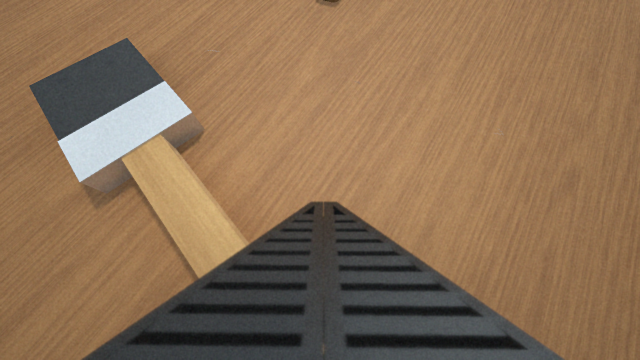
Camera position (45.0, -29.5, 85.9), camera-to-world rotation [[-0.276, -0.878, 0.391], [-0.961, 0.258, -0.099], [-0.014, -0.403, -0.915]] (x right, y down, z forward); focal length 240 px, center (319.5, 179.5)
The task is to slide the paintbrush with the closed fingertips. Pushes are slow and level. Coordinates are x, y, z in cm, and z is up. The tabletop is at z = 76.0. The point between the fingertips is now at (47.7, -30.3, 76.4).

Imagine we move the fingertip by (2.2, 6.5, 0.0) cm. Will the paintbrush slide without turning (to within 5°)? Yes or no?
No
